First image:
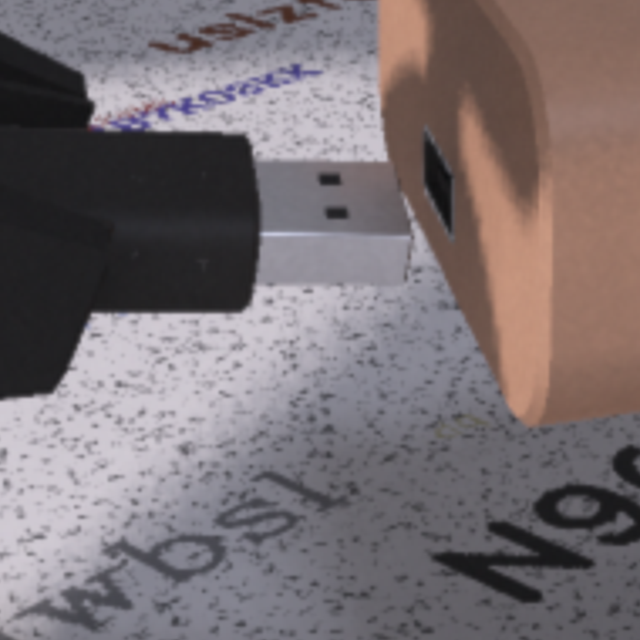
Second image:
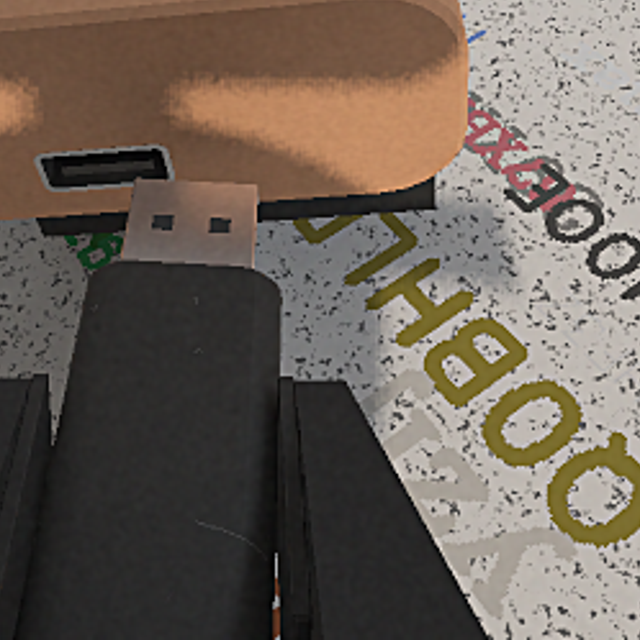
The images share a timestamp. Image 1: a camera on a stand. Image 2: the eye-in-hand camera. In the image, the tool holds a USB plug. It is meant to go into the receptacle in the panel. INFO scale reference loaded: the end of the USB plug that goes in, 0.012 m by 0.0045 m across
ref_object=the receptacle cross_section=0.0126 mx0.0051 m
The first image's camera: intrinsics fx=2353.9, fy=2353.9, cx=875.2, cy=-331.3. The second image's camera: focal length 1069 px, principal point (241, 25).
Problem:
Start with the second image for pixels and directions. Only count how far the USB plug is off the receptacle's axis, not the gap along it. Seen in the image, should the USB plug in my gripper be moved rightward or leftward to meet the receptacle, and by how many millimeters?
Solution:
Leftward, 9.3 mm
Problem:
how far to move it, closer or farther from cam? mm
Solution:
farther, 3.2 mm
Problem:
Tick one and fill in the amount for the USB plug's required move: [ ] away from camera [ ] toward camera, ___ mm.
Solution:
Away from camera, 3.2 mm
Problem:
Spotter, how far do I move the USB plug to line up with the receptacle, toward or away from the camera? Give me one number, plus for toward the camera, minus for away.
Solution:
-3.2 mm
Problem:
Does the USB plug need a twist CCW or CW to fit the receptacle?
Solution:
It needs a 9° twist CCW.
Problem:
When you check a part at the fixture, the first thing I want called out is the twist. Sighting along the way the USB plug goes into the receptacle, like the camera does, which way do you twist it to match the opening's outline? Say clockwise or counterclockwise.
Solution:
counterclockwise
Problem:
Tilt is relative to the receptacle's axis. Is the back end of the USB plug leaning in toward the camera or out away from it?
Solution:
toward
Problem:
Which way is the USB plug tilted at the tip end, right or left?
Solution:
Right
